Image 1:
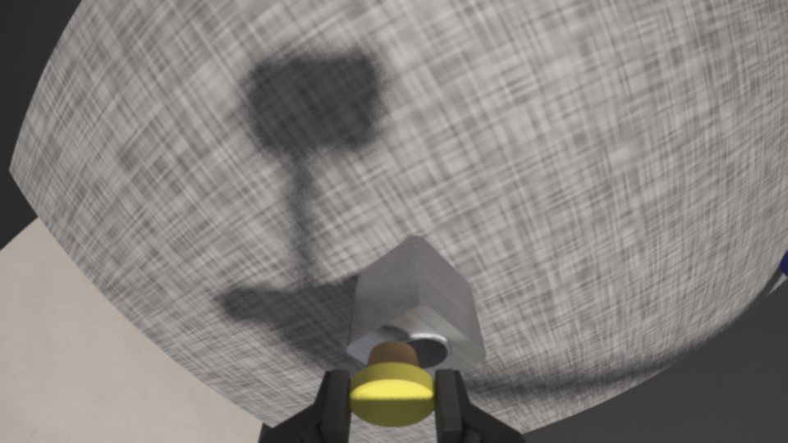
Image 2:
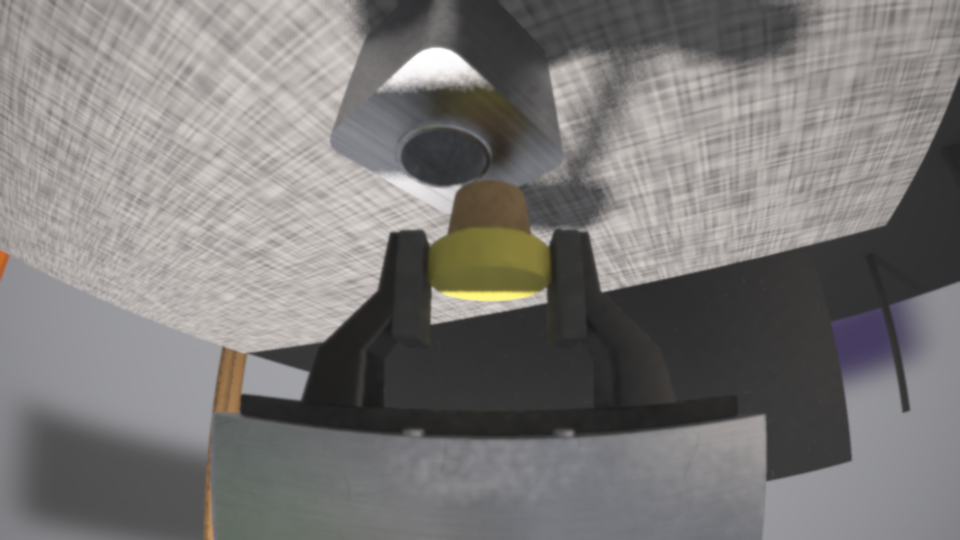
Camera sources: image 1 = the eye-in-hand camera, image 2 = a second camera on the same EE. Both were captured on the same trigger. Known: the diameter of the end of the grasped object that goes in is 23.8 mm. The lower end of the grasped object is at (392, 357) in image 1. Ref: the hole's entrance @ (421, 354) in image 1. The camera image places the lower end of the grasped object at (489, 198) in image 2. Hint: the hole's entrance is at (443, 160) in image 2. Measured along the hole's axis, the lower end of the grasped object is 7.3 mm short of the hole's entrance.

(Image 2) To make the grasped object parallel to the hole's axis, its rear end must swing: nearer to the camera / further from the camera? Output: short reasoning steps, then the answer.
Leading end at (489, 198)
20 mm back along its center line: (489, 262)
If it were straight, that would be at (489, 259)
The difference has a component of 3.8 px further from the camera
At about 1.69 px/mm, that's 3.8 / 1.69 = 2.2 mm
Its rear end leans asin(2.2 / 20) = 6° that way, so its leading end points nearer to the camera
Final answer: Nearer
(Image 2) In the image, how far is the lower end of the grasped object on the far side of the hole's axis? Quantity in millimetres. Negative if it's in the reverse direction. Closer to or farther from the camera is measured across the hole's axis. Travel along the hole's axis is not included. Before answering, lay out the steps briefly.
Image 2: leading end at (489, 198), hole at (443, 160)
Image 1: leading end at (392, 357), hole at (421, 354)
Let g be the gap along the axis, d the offset away from image 2's camera, and s the offset to the right in image 2
s ≈ 13.7 mm
In image 2 it looks 9.9 mm out along the axis: 0.76 g + 0.65 d - 0.05 s = 9.9
In image 1 it looks 0.2 mm out along the axis: 0.81 g - 0.58 d - 0.08 s = 0.2
Solving: g = 7.2 mm, d = 7.8 mm
Final answer: 7.8
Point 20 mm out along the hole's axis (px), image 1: (424, 391)
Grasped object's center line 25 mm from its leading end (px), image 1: (392, 404)
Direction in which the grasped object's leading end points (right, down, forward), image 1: [0.01, -0.42, 0.91]
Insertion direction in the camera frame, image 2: [0.01, -0.90, 0.43]
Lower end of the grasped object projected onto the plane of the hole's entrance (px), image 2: (489, 178)
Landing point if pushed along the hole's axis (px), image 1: (393, 344)
